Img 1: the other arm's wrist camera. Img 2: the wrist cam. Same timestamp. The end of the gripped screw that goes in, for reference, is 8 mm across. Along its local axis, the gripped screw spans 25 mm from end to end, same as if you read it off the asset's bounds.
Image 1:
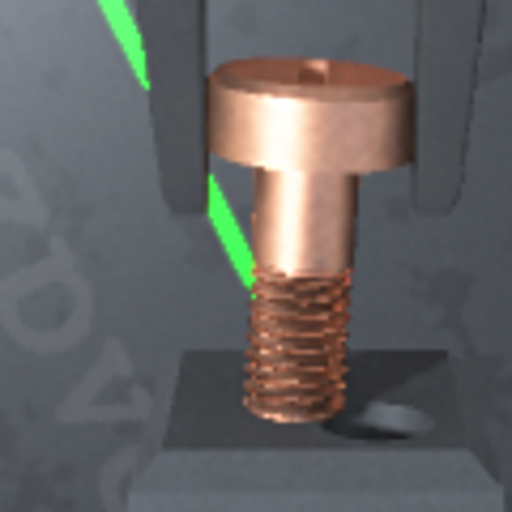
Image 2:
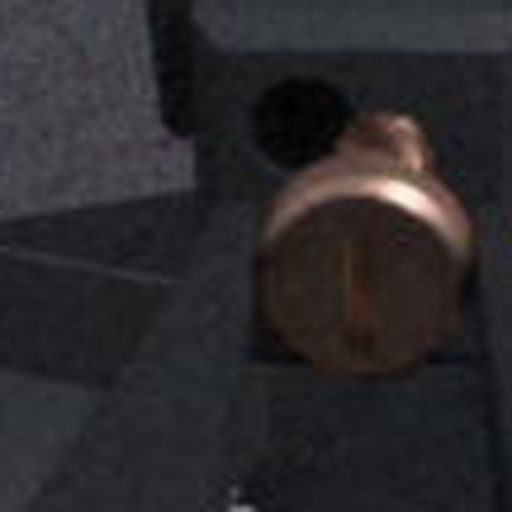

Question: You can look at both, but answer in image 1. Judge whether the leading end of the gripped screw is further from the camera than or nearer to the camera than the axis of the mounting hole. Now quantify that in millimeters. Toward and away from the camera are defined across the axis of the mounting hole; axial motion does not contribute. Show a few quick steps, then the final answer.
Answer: Image 1: tip at [293, 407], mounting hole at [375, 421]
Image 2: tip at [382, 159], mounting hole at [303, 130]
Let g be the gap along the axis, d the offset away from image 1's camera, and s the offset to the right in image 1
s ≈ -6.3 mm
In image 1 it looks 1.0 mm out along the axis: 0.95 g + 0.32 d + 0.01 s = 1.0
In image 2 it looks 1.7 mm out along the axis: 0.33 g + 0.94 d + 0.07 s = 1.7
Solving: g = 0.4 mm, d = 2.1 mm
So: 2.1 mm further

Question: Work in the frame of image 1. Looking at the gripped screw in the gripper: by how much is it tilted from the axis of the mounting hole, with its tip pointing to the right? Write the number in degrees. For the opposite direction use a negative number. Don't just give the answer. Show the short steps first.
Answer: Tip at [293, 407]
20 mm back along its center line: [309, 147]
If it were straight, that would be at [292, 147]
The difference has a component of 16.7 px to the right
At about 13.67 px/mm, that's 16.7 / 13.67 = 1.2 mm
Its rear end leans asin(1.2 / 20) = 3° that way, so its tip points to the left
So: -3

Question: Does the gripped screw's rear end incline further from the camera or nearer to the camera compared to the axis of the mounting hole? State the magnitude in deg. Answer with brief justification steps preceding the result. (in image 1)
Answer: If it were straight, the gripped screw would be seen about 72° from end-on
It's seen about 72° from end-on
Its rear end leans 72 - 72 = 0°
So: 0°
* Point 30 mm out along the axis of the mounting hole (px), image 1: [381, 15]
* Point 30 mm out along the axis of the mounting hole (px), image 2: [289, 280]
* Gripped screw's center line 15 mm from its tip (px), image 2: [370, 229]
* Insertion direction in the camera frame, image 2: [0.01, -0.38, 0.92]
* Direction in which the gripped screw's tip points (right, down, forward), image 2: [0.07, -0.38, 0.92]
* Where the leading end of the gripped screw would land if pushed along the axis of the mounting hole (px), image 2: [382, 157]
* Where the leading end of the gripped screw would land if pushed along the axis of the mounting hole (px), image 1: [293, 412]
